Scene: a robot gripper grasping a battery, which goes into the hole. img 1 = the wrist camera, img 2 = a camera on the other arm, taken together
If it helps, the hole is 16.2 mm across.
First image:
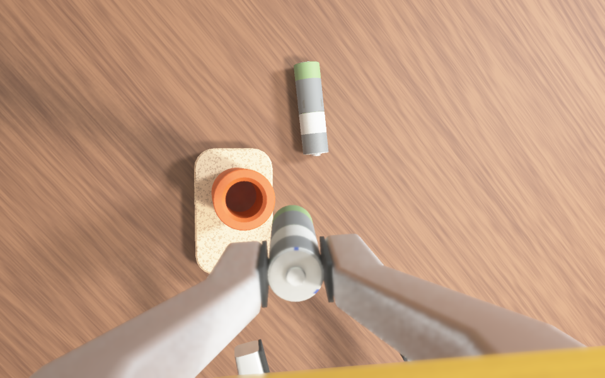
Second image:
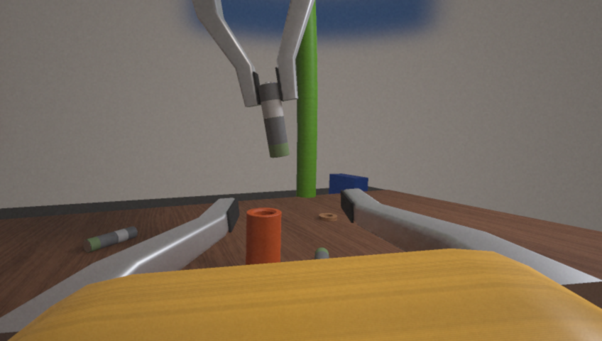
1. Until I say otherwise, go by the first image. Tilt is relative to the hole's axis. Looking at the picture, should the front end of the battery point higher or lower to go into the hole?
lower

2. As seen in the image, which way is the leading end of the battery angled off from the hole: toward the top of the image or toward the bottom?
top

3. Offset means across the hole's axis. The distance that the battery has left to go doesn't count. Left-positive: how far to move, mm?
13.1 mm

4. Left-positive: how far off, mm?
-13.1 mm

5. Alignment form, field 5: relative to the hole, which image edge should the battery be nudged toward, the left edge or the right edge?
Left edge

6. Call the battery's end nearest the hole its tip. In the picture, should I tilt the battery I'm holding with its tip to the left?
Yes

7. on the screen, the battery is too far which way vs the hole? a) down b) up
a

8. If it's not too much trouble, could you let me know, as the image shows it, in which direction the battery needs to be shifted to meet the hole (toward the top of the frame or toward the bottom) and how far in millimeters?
Toward the top of the frame, 5.6 mm
